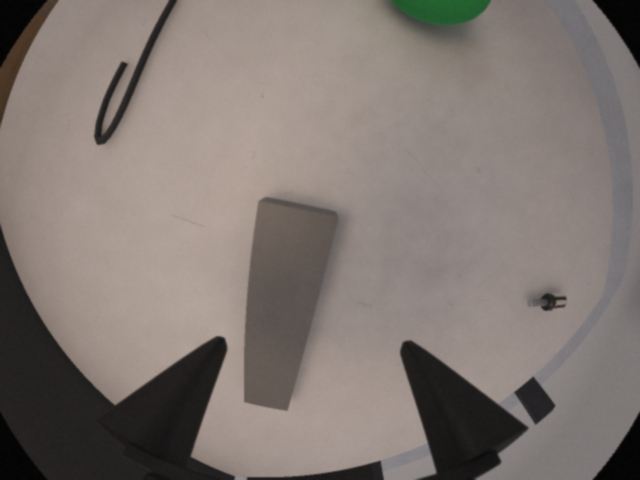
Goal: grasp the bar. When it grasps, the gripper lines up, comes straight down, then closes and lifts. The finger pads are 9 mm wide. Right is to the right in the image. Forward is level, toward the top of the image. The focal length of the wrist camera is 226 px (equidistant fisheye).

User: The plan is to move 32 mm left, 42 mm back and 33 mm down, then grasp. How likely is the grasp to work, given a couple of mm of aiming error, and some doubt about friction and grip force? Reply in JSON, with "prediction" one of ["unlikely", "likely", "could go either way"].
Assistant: {"prediction": "could go either way"}

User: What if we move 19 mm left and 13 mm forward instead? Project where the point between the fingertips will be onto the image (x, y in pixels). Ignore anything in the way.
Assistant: (268, 327)

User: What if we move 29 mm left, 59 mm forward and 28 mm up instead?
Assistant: (189, 251)

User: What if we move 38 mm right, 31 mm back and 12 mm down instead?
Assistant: (378, 368)

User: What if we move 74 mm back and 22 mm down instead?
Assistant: (315, 396)
